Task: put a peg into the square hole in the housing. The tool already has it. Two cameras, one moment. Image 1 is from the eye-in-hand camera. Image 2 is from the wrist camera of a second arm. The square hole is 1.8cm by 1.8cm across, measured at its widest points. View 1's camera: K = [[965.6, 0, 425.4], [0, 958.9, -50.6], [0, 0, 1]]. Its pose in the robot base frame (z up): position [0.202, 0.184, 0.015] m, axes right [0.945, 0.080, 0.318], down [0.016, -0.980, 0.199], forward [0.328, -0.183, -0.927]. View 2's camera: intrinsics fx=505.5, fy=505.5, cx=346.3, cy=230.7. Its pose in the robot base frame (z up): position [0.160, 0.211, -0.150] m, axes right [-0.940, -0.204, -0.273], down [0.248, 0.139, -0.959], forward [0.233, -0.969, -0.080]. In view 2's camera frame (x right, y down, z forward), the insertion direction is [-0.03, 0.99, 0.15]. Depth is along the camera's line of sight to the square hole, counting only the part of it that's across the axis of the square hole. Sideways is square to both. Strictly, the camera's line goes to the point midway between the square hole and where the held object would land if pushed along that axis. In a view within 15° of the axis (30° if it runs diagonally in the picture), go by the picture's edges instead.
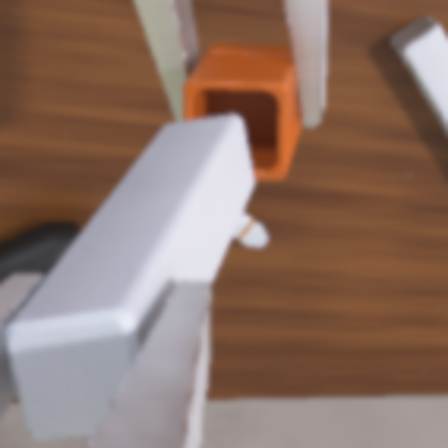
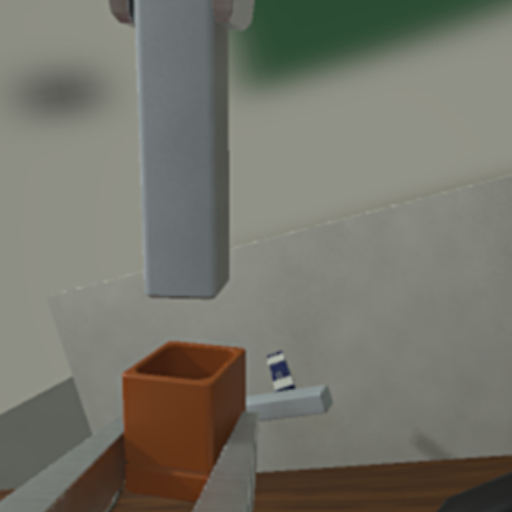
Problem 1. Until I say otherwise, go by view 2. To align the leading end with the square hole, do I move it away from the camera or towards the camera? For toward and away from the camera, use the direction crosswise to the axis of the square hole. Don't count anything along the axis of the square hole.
away
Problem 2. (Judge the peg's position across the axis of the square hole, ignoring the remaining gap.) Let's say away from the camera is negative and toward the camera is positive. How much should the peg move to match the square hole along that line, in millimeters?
-2.4 mm
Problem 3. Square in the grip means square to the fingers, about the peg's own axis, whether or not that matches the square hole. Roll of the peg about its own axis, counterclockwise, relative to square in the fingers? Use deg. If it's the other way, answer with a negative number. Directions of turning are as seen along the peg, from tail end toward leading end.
11
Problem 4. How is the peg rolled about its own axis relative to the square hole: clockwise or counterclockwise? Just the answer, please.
counterclockwise
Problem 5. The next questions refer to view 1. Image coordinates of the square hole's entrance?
(234, 131)
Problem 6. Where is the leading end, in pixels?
(208, 156)
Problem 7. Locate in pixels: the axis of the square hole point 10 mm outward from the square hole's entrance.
(225, 149)
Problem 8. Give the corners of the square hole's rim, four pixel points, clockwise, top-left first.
(191, 89), (277, 92), (276, 172), (191, 169)
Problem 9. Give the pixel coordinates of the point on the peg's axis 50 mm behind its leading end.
(131, 287)
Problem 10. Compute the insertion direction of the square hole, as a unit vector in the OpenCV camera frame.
[-0.01, -0.18, 0.98]
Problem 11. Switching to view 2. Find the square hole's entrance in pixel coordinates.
(188, 359)
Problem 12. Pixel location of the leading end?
(189, 289)
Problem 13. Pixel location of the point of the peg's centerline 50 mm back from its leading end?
(185, 61)
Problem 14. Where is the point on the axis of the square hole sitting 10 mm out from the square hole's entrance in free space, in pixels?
(187, 319)
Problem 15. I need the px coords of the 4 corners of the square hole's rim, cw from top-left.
(131, 371), (171, 342), (238, 349), (207, 380)
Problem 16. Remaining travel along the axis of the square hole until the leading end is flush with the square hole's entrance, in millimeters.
17.9 mm
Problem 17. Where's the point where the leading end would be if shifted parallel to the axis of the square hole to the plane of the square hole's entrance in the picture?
(190, 363)
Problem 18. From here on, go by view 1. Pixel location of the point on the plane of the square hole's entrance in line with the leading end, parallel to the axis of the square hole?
(227, 122)
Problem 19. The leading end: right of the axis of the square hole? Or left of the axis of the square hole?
left
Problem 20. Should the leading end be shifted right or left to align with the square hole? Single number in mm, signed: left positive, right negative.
-2.3
